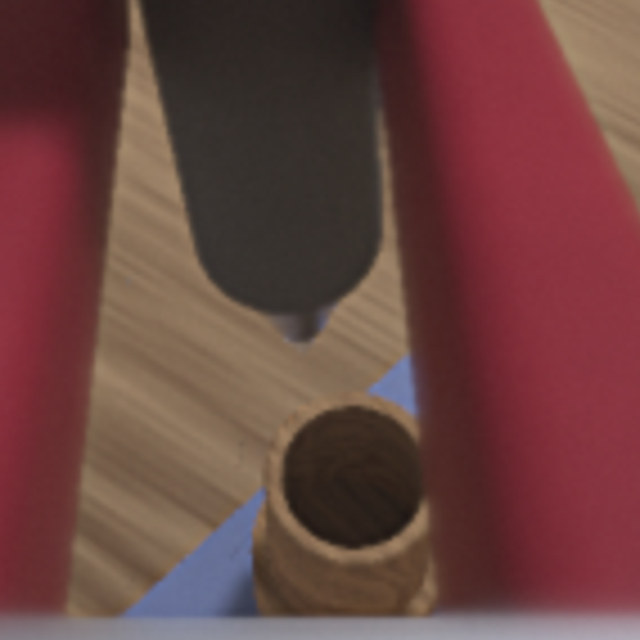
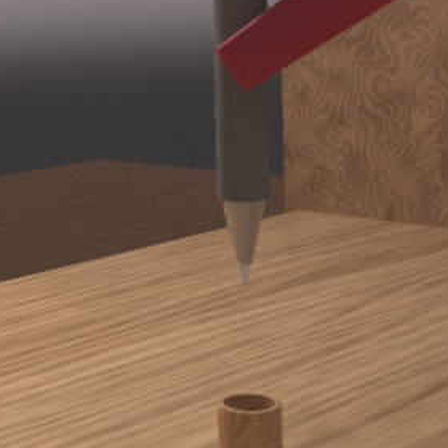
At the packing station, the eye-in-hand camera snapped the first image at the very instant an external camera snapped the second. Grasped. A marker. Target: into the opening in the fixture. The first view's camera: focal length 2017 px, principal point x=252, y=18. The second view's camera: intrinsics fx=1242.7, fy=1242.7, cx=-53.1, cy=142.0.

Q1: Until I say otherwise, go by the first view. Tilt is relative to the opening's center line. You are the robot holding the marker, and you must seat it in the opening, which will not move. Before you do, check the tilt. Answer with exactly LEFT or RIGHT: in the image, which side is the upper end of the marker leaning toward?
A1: LEFT

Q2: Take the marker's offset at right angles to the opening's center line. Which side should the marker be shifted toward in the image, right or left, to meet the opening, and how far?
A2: Right, 5.3 mm

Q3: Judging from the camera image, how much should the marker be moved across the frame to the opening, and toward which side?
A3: 5.3 mm toward the right

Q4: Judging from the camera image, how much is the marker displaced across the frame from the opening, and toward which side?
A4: 5.3 mm toward the left
